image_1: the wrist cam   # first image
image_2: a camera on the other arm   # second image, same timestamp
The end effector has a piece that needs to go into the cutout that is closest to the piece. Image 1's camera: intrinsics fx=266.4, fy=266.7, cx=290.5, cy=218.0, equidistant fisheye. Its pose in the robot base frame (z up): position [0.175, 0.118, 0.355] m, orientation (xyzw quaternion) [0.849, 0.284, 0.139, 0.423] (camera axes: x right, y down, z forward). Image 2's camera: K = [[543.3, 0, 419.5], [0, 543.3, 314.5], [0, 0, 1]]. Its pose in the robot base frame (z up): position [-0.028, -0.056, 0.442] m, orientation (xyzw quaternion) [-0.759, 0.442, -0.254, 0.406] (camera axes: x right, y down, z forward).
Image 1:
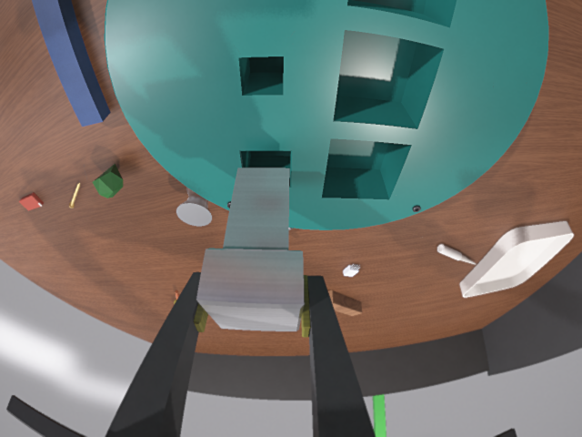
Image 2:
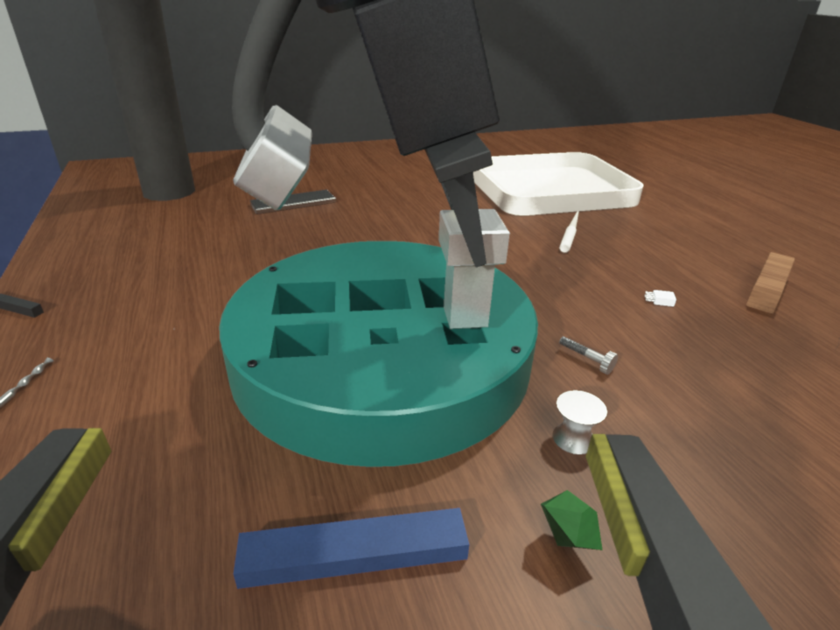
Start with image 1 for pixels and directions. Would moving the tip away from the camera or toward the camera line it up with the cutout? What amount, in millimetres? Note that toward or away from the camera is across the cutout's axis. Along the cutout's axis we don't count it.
0 mm
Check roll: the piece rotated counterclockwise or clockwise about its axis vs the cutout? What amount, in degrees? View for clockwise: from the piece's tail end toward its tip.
0.0°
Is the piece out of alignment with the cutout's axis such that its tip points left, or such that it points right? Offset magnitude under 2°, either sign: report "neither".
neither
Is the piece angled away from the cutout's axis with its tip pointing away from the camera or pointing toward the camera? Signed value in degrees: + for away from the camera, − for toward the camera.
0.0
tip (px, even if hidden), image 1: x=264, y=184
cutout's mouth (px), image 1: x=266, y=170
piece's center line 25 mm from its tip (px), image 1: x=260, y=231
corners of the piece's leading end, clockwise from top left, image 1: x=240, y=168, x=287, y=168, x=287, y=199, x=245, y=199
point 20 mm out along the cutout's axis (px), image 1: x=263, y=202
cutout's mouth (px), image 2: x=464, y=332
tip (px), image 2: x=465, y=318
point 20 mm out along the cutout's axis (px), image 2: x=466, y=302
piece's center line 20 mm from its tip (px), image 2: x=467, y=287
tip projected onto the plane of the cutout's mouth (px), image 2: x=464, y=332
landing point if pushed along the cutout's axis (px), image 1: x=266, y=169
